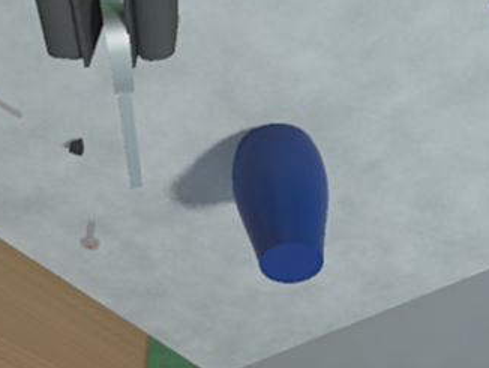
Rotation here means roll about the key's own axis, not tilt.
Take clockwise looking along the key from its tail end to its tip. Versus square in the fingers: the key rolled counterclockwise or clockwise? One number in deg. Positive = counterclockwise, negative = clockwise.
15
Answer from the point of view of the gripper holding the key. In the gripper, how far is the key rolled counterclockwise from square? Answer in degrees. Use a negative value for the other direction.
15
